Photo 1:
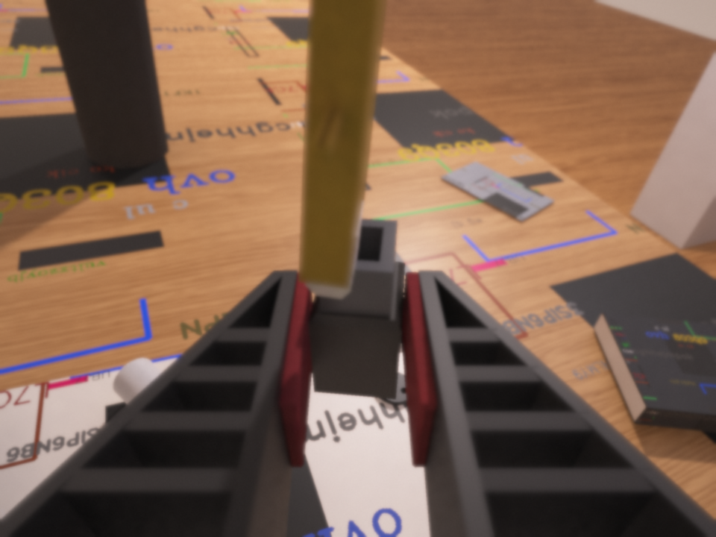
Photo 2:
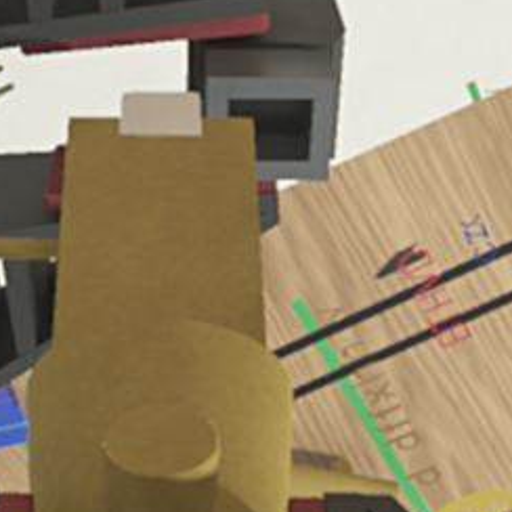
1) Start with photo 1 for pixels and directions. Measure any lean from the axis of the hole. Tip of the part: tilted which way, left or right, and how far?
5° to the left
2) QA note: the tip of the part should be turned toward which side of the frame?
Right
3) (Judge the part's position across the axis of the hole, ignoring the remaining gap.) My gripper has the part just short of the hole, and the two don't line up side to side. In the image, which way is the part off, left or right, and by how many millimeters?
Left, 3.5 mm
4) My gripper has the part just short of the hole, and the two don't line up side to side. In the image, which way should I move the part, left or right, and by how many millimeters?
Right, 3.5 mm
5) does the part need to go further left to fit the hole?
no
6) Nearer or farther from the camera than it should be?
nearer
